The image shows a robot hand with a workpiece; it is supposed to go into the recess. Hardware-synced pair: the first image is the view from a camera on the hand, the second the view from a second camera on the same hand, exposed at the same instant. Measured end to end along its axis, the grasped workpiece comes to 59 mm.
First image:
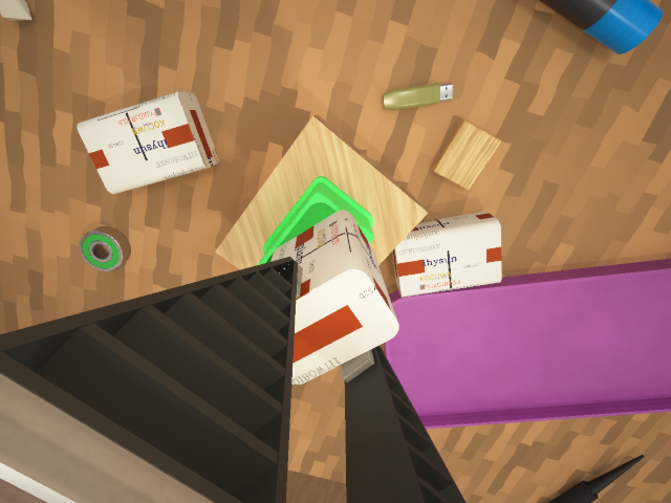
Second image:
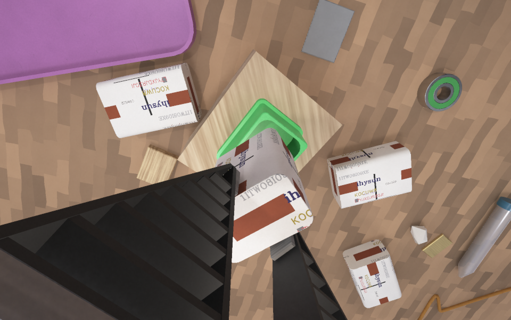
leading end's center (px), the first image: (322, 253)
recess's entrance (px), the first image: (314, 253)
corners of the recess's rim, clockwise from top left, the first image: (317, 196), (370, 237), (310, 304), (260, 268)
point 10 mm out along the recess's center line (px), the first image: (312, 262)
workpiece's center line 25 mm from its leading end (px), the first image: (322, 279)
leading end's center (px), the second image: (254, 161)
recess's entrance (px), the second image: (261, 159)
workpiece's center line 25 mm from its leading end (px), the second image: (254, 181)
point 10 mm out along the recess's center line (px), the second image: (262, 166)
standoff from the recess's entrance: 2 mm
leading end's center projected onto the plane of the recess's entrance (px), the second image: (254, 160)
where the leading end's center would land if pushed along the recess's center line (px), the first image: (322, 252)

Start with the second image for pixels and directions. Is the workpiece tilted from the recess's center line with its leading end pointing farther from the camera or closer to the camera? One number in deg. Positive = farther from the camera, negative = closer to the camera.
1

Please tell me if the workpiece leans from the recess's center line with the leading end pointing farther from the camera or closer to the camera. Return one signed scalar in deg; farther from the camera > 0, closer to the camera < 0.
1

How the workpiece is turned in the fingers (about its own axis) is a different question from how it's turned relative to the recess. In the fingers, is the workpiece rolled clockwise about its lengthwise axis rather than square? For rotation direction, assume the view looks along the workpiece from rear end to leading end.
yes

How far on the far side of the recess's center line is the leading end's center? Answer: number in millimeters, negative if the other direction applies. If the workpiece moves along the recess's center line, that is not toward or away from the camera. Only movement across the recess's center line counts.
0

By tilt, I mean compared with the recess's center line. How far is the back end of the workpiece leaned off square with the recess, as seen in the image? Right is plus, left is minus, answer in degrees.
-2°

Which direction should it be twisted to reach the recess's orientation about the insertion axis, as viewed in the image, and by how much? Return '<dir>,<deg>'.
counterclockwise,19

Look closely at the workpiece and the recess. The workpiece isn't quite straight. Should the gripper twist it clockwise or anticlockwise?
anticlockwise
